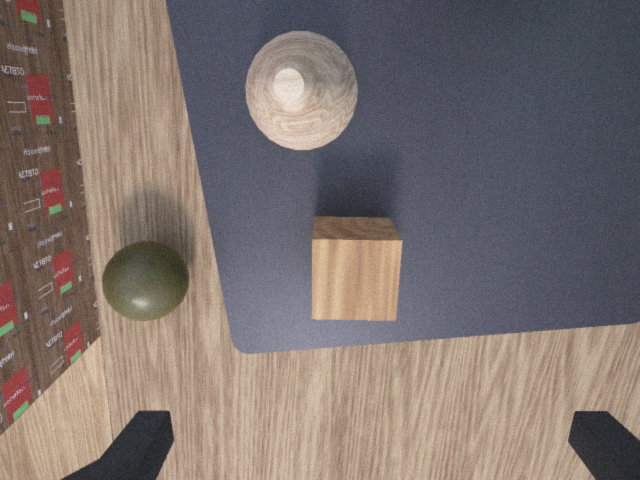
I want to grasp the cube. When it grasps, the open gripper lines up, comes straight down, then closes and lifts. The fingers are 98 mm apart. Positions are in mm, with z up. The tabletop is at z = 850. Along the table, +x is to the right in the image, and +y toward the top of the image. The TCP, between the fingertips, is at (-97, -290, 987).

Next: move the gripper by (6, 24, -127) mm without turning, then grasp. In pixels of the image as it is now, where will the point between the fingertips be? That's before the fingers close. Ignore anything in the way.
(357, 210)

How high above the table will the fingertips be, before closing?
10 mm

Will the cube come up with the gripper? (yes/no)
no

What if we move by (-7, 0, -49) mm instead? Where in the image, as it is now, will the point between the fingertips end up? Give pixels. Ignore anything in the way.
(335, 324)

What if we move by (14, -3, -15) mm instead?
(413, 396)

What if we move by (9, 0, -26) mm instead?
(389, 363)
